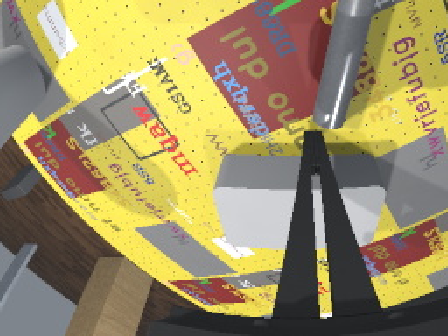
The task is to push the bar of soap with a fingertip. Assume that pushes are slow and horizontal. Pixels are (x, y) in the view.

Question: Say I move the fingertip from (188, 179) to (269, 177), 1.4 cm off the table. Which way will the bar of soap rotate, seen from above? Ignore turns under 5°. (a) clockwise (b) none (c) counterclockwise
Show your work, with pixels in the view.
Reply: In the view, it goes mostly right.
The center of mass is at (299, 206).
The push's line passes above the center of mass.
Pushing right, above the center of mass, turns it clockwise.
Answer: a
